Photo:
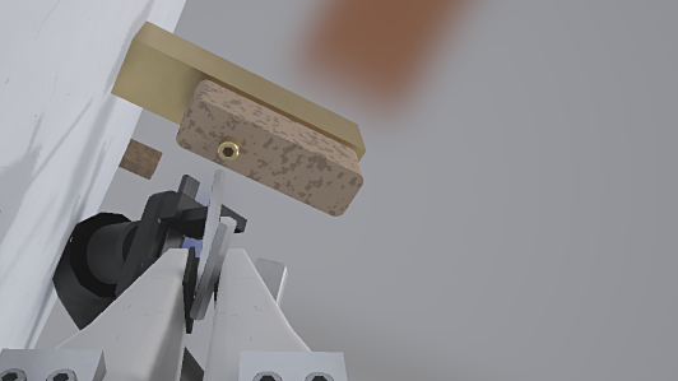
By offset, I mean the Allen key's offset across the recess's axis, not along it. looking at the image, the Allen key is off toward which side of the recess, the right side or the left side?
the left side

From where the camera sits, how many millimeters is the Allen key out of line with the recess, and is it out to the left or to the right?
1.7 mm, to the left
